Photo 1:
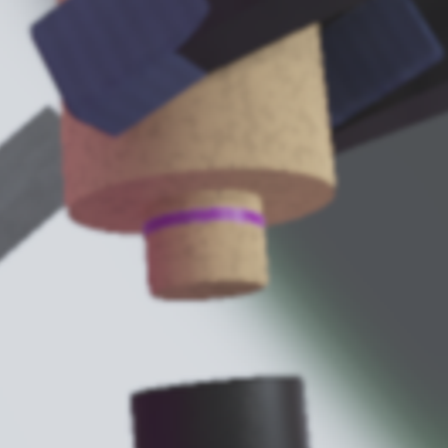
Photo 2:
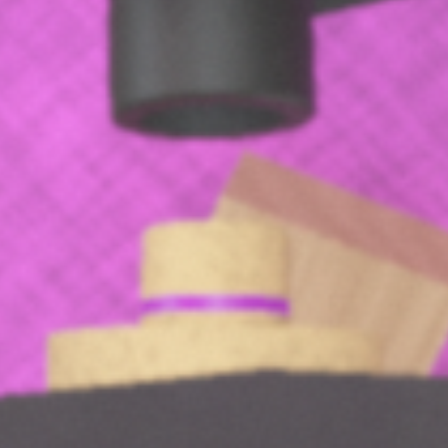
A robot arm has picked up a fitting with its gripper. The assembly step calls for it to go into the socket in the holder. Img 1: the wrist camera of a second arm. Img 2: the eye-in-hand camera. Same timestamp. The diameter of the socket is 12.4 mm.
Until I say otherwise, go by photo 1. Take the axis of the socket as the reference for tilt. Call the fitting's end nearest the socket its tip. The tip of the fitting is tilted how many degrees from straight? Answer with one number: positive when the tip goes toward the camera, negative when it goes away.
+2°
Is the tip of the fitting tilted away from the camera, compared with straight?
No
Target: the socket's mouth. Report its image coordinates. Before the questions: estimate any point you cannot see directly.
(215, 384)
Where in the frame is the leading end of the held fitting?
(208, 291)
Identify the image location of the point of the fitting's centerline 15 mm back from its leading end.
(196, 148)
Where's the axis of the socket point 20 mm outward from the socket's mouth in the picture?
(197, 188)
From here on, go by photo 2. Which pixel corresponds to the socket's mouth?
(213, 120)
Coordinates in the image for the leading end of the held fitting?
(215, 231)
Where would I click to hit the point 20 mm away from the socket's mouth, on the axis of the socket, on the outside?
(219, 361)
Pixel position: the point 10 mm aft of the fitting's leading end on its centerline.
(215, 353)
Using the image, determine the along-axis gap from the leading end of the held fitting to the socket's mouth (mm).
9.4
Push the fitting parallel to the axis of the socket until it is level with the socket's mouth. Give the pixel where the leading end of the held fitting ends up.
(212, 120)
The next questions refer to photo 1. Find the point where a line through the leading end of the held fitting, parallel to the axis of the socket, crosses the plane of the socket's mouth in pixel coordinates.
(216, 384)
